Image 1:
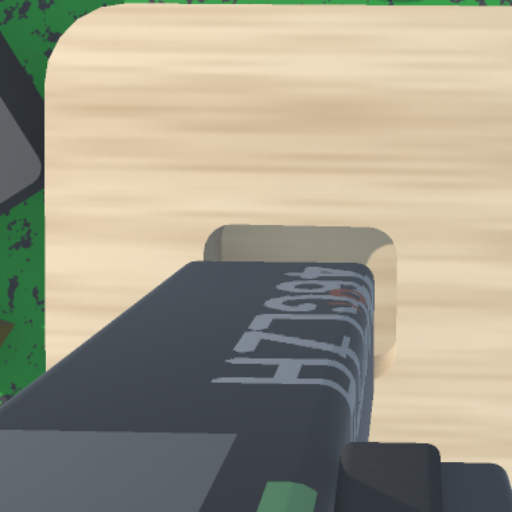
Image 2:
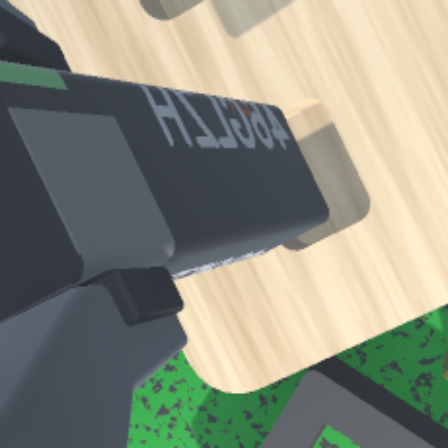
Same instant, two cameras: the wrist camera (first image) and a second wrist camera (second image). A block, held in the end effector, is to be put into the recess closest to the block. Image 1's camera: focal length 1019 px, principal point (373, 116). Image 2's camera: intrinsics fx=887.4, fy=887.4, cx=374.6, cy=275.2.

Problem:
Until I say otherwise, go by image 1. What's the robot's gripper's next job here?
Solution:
It's lined up and straight, so slide it straight in.
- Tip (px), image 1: (276, 335)
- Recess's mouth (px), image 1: (299, 302)
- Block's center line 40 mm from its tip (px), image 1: (211, 455)
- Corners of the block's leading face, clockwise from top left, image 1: (179, 260), (374, 262), (373, 411), (178, 407)
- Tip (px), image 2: (264, 181)
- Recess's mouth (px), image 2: (302, 175)
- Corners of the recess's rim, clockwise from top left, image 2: (228, 139), (318, 91), (377, 212), (286, 257)
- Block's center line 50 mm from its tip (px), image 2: (123, 191)
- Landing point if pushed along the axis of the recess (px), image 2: (298, 177)
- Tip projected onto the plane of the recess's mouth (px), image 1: (299, 295)
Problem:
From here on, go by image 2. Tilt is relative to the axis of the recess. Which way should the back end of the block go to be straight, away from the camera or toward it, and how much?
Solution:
Toward the camera, 2 degrees.
